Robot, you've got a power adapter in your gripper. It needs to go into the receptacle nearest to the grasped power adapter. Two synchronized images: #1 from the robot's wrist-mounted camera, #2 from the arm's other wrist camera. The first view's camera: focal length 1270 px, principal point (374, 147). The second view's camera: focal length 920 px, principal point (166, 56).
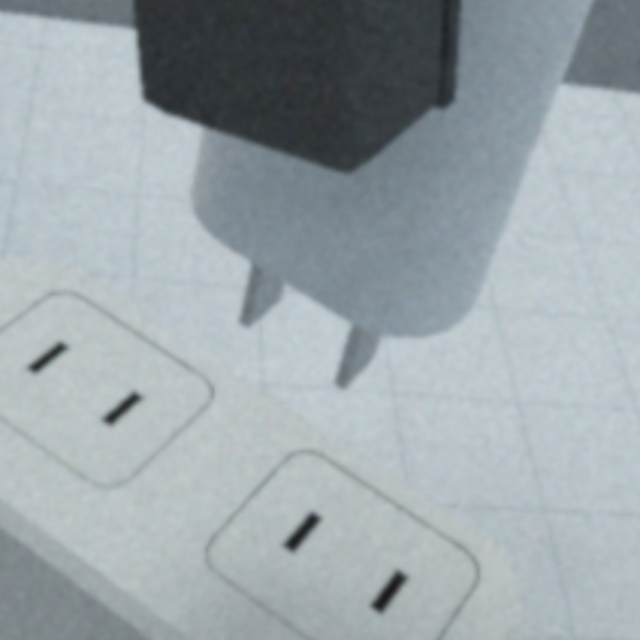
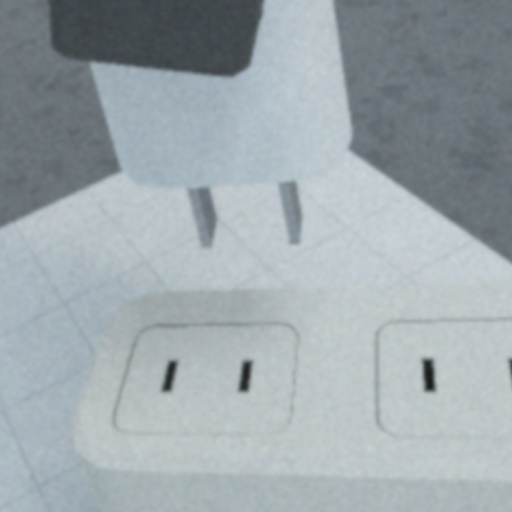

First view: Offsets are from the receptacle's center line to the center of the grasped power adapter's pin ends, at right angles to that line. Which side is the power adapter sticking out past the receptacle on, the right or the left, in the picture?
left
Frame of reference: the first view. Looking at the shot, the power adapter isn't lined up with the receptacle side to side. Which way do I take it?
Right
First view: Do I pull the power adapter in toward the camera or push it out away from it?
Pull it in toward the camera, 4.2 mm.
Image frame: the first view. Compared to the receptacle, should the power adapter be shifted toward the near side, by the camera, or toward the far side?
Toward the near side, 4.2 mm.
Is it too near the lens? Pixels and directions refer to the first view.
No
